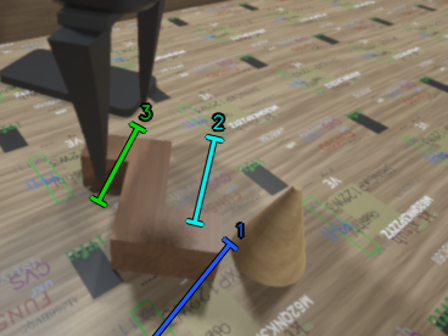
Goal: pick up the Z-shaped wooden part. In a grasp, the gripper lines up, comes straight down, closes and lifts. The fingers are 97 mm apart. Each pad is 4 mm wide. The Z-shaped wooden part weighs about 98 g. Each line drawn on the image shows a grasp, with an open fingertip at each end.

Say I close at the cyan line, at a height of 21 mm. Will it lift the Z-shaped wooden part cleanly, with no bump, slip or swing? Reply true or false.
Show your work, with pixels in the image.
Open fingertips: (194, 222) and (214, 138)
Way in: a finger hits the Z-shaped wooden part at (198, 215).
Answer: false
